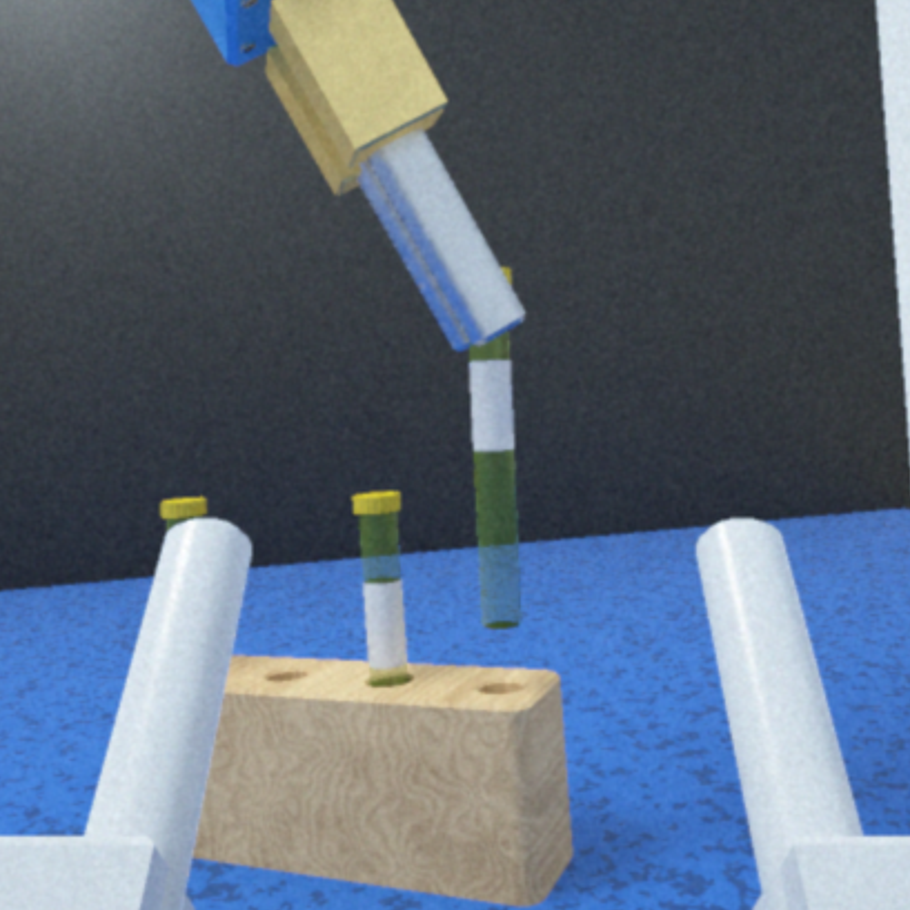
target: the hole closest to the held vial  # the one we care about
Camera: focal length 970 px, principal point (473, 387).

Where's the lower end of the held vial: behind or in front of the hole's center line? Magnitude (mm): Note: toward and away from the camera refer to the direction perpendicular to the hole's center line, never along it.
Can't tell exactly from this view: somewhere between 9.0 mm in front and 1.0 mm behind. I'd look again from closer, or from another side.

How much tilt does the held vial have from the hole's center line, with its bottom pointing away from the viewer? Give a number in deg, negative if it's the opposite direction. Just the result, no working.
0.2

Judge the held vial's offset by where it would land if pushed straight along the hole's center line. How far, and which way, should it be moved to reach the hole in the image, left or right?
1.4 mm left

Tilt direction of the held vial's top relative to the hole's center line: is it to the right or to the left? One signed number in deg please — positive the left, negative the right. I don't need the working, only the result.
-1.5
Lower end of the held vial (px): (501, 625)
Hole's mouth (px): (501, 686)
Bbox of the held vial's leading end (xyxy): [483, 620, 519, 629]
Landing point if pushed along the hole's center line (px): (506, 689)
